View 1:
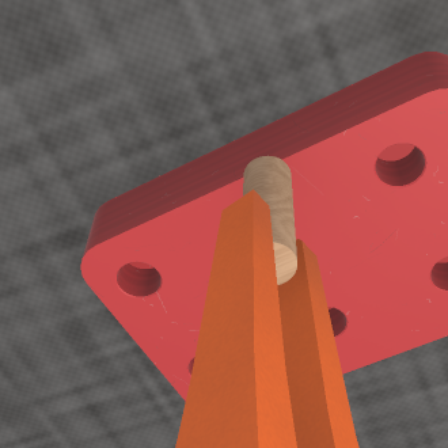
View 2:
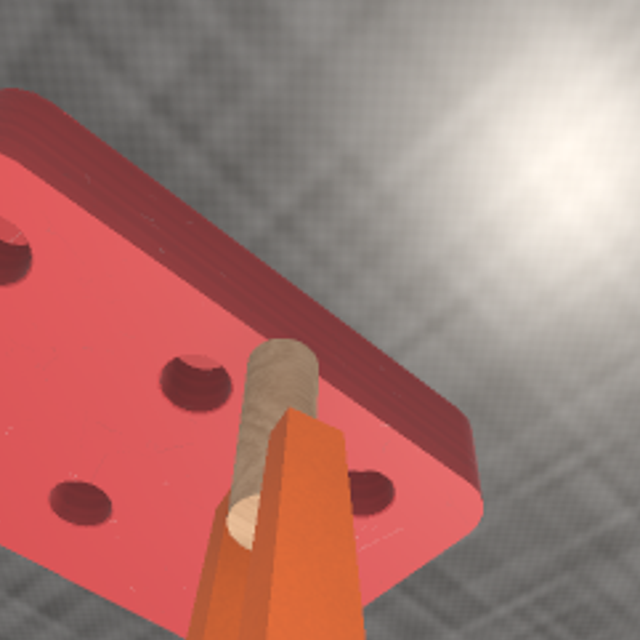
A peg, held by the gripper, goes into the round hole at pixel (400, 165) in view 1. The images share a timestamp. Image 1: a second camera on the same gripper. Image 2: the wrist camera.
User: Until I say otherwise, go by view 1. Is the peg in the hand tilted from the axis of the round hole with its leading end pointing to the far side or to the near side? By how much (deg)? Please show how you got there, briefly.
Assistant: Leading end at [267, 176]
10 mm back along its center line: [267, 199]
If it were straight, that would be at [268, 199]
The difference has a component of 0.0 px to the near side
At about 3.69 px/mm, that's 0.0 / 3.69 = 0.0 mm
Its rear end leans asin(0.0 / 10) = 0° that way
Answer: 0°

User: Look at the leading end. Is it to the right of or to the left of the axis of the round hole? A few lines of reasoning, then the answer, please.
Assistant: Leading end at [267, 176], round hole at [400, 165]
Gap along the axis ≈ 1.3 mm
Pushed straight in, it lands at [267, 173]
Its miss has a component of 132.6 px left
Scale that way ≈ 4.21 px/mm
Offset = 132.6 / 4.21 = 31.5 mm
Answer: left
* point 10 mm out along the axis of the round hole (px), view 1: [406, 188]
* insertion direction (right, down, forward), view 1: [0.01, -0.59, 0.81]
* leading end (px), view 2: [283, 368]
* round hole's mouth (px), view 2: [361, 494]
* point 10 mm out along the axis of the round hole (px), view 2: [362, 534]
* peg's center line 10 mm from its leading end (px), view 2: [279, 407]
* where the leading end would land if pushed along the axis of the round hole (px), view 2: [283, 363]
